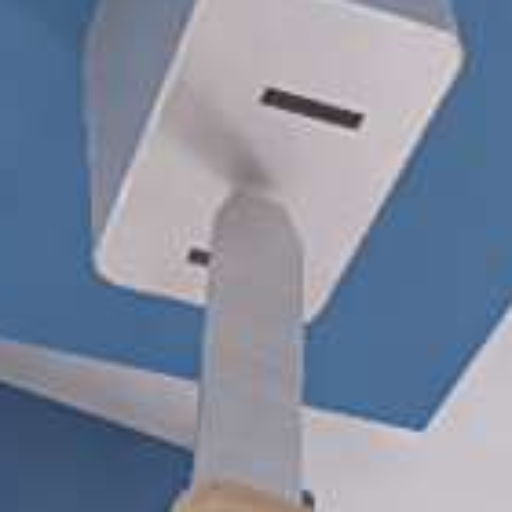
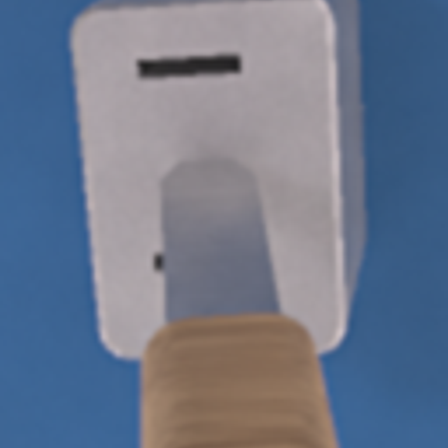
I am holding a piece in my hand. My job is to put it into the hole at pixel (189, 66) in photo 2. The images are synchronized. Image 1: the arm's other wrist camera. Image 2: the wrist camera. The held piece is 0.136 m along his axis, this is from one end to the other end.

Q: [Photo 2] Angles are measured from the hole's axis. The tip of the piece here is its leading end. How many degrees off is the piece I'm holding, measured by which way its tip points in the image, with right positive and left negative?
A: -10°
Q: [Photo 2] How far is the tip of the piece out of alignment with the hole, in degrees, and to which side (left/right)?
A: 10 degrees, left
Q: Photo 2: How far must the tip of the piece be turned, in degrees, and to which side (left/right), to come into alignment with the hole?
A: 10 degrees, right
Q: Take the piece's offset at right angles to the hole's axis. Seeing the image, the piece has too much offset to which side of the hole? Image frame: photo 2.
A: The right
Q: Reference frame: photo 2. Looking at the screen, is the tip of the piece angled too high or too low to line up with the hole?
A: Too high
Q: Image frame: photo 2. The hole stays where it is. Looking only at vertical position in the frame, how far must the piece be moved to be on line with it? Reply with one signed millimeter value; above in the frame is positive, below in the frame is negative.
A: +11.5 mm
